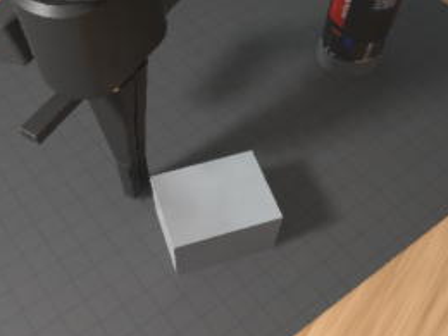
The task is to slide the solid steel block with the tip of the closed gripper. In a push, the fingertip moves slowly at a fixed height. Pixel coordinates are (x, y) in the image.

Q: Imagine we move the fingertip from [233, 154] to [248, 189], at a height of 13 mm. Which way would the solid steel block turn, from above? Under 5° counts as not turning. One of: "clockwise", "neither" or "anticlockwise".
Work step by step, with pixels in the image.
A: In the image, it goes mostly down.
The center of mass is at [214, 213]. Projected to the push's height, it's at [213, 219].
The push's line passes right of the center of mass.
Pushing down, right of the center of mass, turns it clockwise.
Answer: clockwise
